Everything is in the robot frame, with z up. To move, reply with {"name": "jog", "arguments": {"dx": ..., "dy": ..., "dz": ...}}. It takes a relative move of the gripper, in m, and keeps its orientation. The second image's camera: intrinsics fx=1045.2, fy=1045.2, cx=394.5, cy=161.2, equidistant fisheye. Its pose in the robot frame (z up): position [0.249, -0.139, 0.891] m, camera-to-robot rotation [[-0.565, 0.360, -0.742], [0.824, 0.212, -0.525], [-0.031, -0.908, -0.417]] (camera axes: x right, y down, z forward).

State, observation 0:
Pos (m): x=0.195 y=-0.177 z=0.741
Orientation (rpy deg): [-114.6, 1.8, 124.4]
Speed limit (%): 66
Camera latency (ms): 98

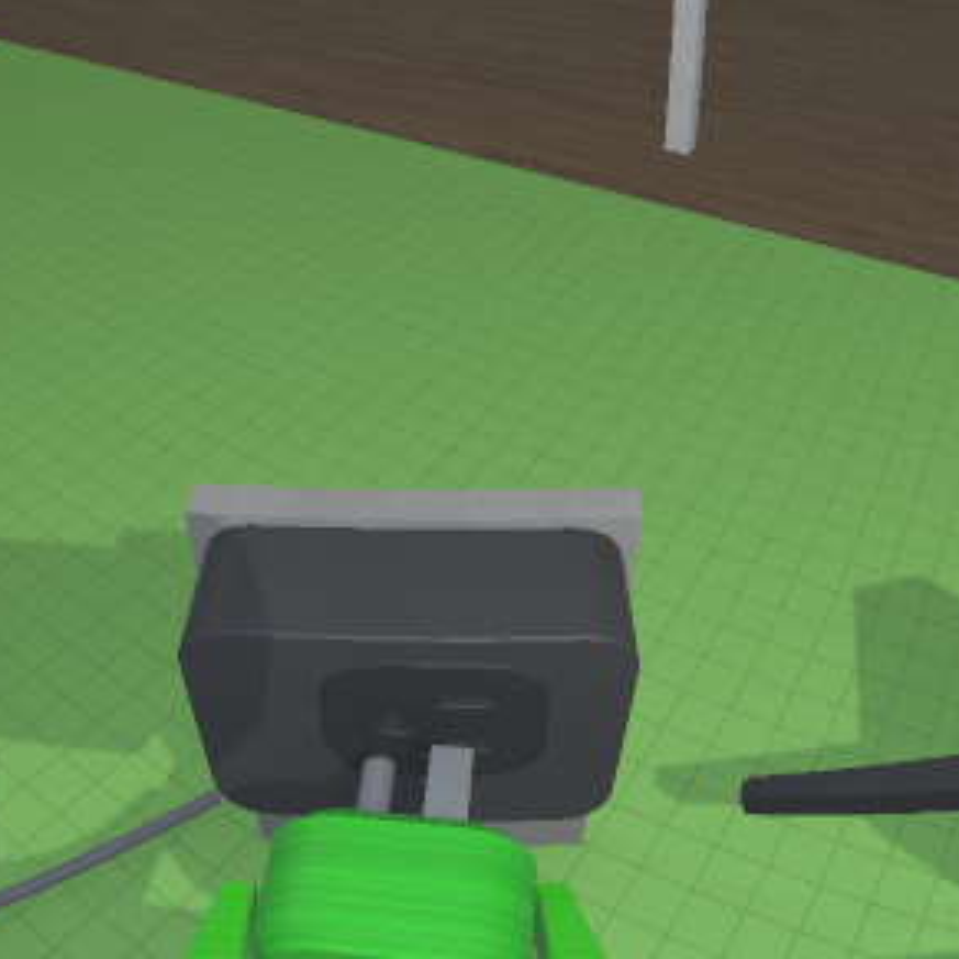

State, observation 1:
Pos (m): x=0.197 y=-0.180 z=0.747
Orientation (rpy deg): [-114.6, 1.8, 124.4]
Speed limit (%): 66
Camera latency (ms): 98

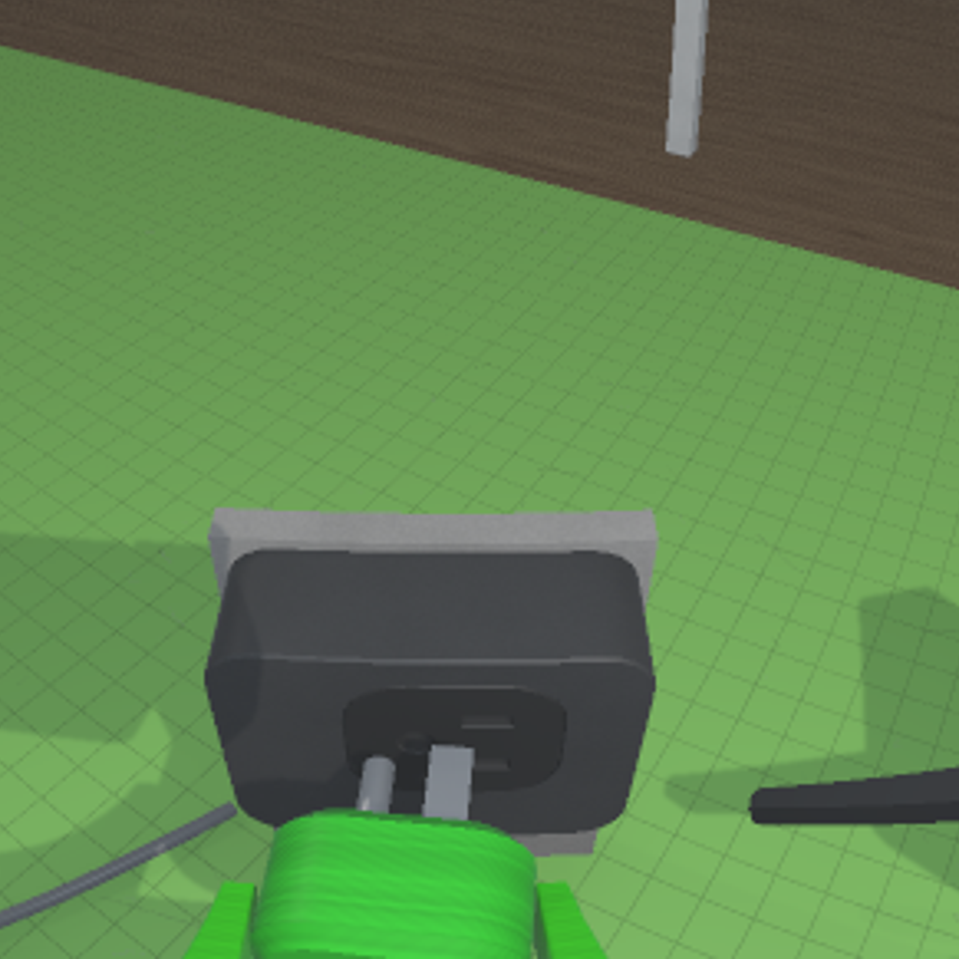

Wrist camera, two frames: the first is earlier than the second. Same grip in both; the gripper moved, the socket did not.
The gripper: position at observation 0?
x=0.195 y=-0.177 z=0.741
